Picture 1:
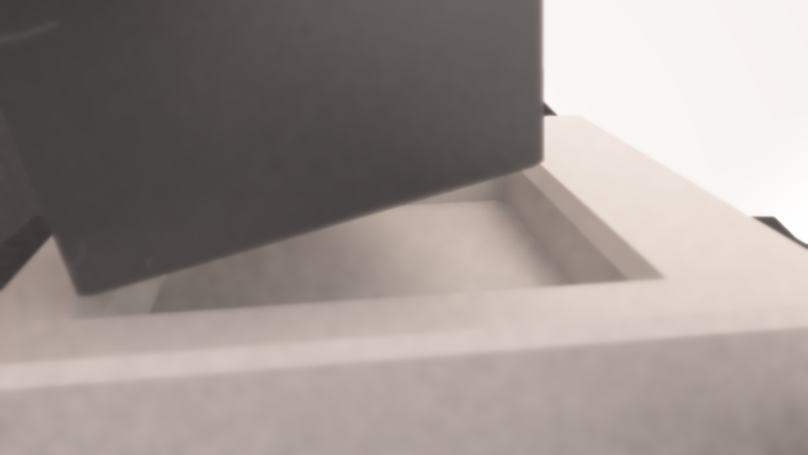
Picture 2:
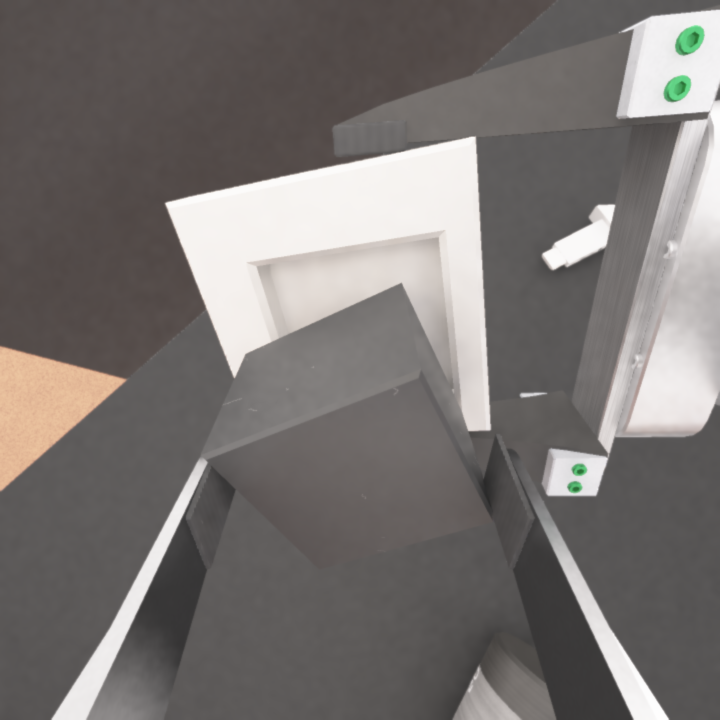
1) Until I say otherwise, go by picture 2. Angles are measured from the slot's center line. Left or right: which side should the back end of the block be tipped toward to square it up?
Left
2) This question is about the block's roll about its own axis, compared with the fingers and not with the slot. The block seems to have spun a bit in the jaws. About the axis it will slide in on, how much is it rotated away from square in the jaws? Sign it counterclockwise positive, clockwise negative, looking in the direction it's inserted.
27°
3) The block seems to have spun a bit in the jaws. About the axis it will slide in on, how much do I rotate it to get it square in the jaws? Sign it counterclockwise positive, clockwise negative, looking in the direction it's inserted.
-27°
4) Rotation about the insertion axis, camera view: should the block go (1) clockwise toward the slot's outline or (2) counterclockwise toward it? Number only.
1
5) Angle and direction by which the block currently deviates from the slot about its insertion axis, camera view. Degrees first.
15° counterclockwise
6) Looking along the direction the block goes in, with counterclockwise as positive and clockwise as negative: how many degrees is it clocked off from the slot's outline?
15°
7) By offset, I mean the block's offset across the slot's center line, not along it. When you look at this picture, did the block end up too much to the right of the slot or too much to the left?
right
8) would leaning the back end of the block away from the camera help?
no
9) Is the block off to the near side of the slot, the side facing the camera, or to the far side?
far
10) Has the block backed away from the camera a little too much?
Yes
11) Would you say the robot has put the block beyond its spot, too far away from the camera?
Yes
